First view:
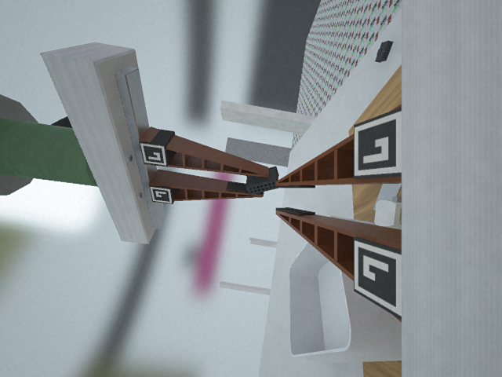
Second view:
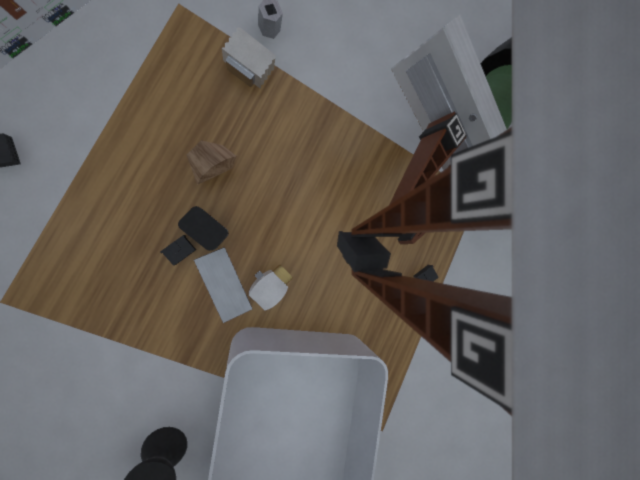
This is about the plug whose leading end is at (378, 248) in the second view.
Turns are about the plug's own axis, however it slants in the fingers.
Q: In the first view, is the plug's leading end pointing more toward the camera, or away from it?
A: Toward

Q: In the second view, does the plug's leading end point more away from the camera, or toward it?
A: Away

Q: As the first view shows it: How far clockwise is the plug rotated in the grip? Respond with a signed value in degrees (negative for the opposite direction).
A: -28

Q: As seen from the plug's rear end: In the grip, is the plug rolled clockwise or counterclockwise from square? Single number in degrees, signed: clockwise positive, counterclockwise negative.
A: 28

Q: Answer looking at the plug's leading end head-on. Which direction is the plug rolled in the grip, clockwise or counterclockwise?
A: Counterclockwise
